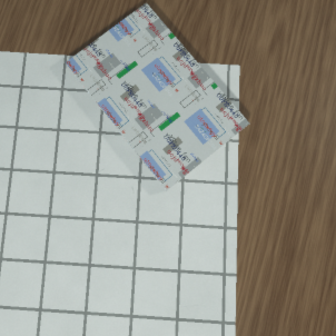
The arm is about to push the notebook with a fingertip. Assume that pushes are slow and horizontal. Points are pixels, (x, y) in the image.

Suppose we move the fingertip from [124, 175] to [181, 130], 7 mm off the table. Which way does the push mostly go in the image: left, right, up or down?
right

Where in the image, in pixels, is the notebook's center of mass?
[155, 94]

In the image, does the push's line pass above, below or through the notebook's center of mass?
Below it

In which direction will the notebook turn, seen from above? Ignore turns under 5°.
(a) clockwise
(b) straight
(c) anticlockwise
c
